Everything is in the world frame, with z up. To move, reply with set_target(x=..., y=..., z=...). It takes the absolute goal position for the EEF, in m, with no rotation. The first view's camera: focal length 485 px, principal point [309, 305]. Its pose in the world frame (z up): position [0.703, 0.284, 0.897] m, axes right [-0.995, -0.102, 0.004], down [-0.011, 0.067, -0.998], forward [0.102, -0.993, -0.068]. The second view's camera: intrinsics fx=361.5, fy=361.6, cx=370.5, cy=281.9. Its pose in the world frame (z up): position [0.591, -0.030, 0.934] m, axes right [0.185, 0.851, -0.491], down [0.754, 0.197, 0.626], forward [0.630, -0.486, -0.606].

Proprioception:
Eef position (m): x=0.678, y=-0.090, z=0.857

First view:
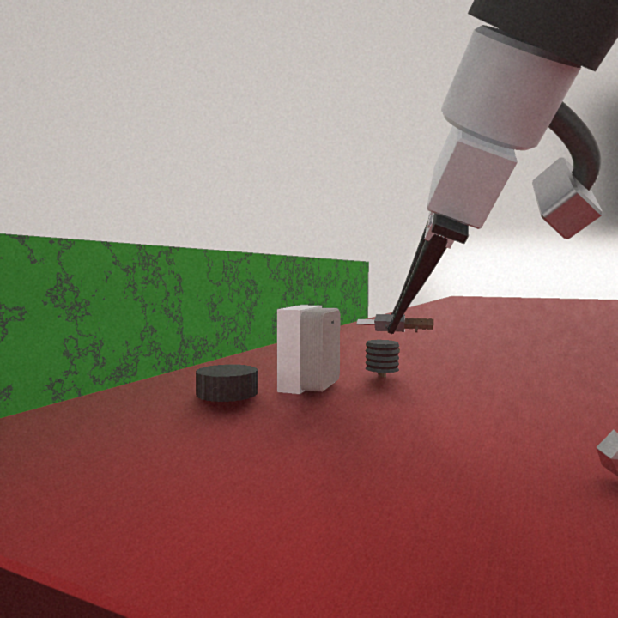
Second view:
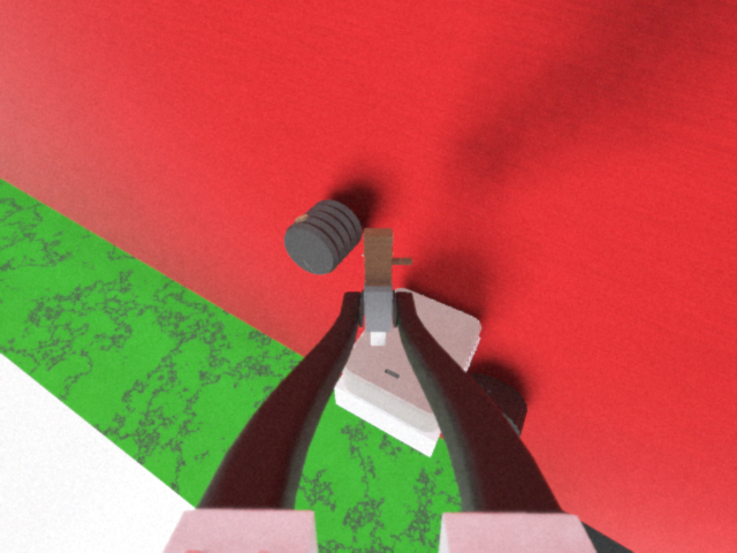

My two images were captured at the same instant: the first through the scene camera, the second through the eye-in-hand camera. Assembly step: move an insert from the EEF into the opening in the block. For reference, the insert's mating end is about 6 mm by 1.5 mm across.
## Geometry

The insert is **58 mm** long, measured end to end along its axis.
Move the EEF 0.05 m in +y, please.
set_target(x=0.678, y=-0.040, z=0.857)
